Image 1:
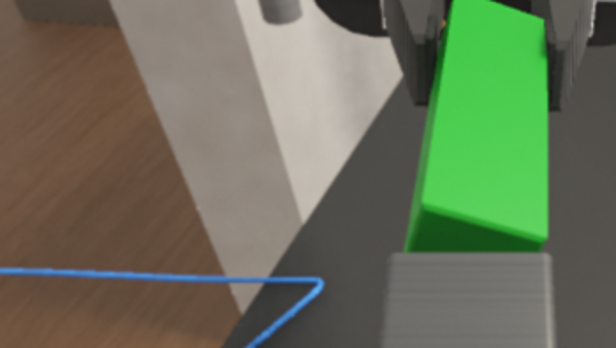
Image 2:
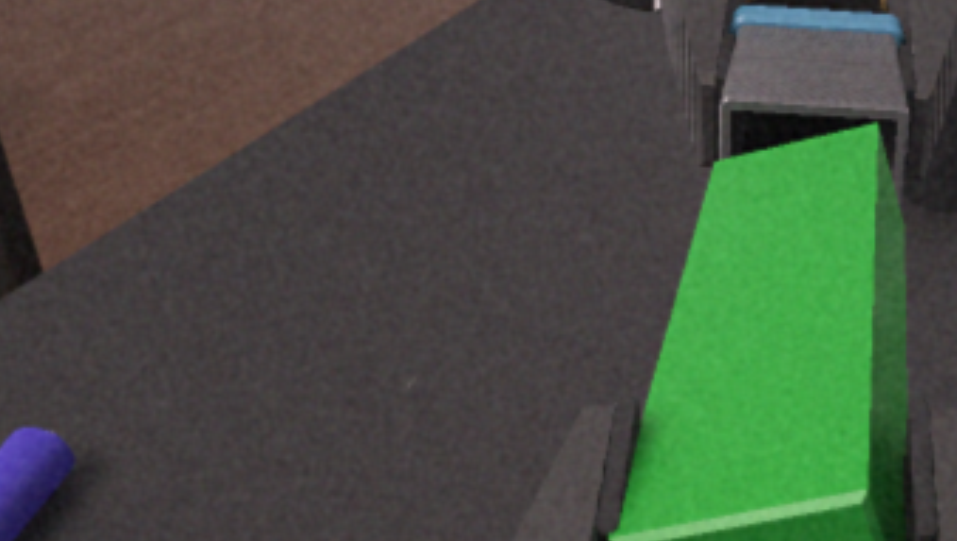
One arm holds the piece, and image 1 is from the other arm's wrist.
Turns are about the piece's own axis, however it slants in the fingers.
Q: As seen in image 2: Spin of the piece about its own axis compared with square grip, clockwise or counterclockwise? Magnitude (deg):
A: 15.8° counterclockwise
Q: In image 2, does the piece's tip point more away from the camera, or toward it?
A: away
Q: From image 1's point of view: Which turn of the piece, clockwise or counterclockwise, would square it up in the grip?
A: counterclockwise
